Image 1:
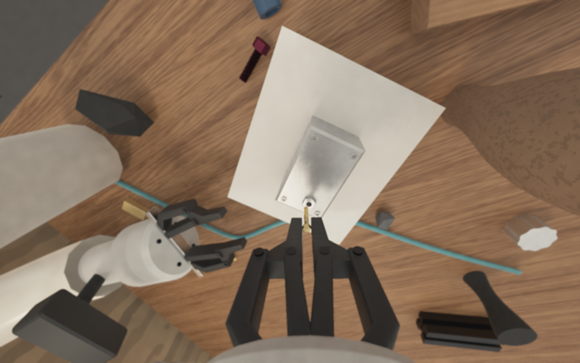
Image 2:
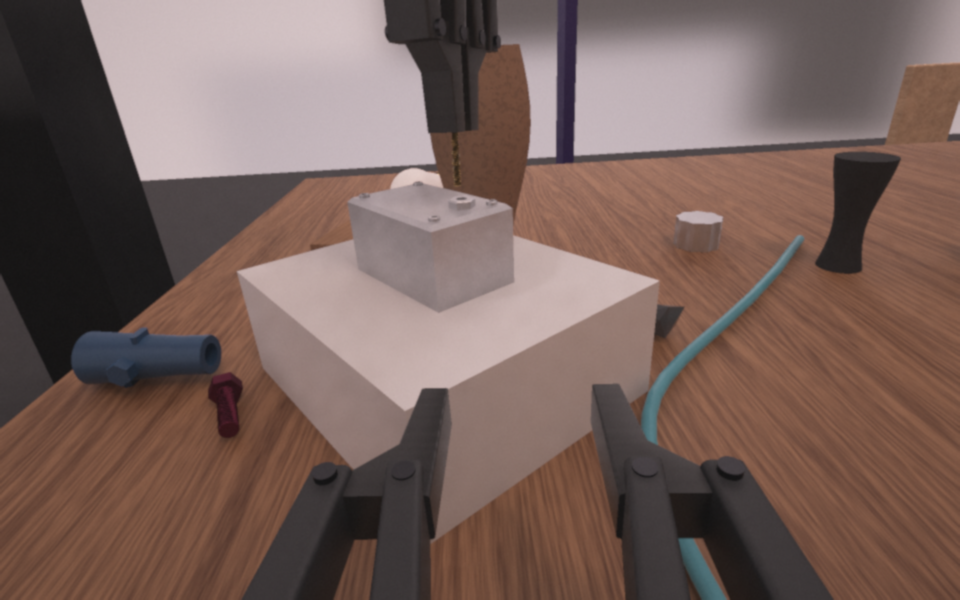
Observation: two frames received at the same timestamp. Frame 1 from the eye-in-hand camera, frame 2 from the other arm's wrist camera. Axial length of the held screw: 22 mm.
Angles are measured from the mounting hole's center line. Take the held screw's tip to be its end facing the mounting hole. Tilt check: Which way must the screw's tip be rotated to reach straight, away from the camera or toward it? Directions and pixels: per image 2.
The tip must be rotated 5.7° away from the camera.
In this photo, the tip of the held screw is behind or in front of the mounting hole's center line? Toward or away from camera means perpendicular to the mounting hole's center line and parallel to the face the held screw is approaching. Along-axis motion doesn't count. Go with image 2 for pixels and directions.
In front
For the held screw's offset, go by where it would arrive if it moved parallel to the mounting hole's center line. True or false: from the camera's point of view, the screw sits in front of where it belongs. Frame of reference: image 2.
True
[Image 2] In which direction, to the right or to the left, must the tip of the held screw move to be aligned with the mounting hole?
Right
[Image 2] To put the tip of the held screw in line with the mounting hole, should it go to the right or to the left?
Right
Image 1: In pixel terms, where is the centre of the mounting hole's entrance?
[308, 204]
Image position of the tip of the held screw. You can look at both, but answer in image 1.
[305, 208]
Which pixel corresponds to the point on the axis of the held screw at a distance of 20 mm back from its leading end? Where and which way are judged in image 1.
[306, 226]
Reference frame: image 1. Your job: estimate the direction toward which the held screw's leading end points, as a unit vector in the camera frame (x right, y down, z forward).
[0.05, -0.45, 0.89]
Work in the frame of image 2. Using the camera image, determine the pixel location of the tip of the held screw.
[457, 185]
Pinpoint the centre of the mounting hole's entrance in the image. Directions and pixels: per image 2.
[461, 198]
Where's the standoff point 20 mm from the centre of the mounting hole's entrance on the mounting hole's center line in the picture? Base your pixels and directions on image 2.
[457, 143]
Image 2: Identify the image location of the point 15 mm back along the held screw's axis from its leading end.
[455, 143]
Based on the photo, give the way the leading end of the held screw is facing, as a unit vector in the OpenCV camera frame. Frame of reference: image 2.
[0.04, 0.94, 0.34]
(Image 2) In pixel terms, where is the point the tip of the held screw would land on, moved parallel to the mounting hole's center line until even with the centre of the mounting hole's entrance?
[458, 199]
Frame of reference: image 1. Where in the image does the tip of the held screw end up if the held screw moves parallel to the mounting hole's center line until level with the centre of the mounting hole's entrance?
[306, 203]
